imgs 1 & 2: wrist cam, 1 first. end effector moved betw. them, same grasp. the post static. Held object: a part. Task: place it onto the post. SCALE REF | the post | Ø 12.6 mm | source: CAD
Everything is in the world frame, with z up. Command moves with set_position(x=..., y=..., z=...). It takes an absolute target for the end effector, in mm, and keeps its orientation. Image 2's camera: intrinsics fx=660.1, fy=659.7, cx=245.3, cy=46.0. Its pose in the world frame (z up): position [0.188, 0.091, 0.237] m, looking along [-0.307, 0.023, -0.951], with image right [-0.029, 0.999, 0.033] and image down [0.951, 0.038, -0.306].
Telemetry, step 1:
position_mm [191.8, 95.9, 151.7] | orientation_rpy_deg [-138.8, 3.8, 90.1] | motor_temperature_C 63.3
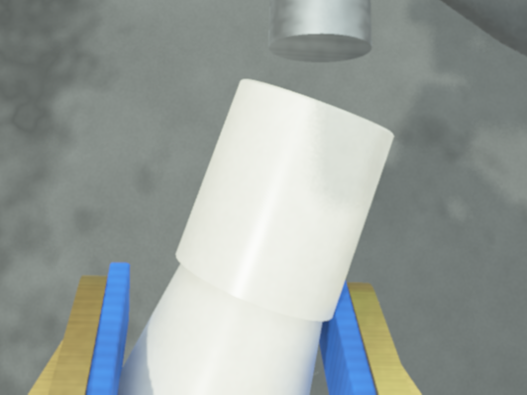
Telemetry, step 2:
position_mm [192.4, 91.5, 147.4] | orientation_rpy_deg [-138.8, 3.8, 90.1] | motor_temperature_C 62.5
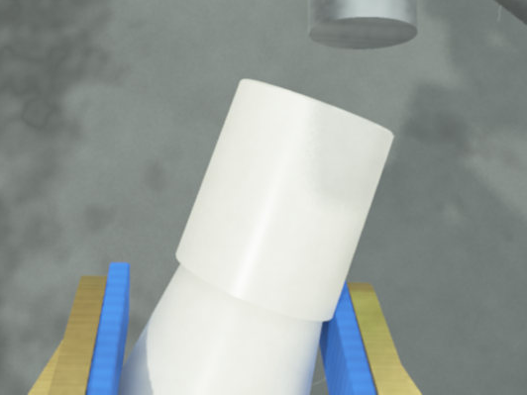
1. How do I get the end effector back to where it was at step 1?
set_position(x=191.8, y=95.9, z=151.7)
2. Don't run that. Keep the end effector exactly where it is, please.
set_position(x=192.4, y=91.5, z=147.4)
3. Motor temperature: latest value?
62.5 C
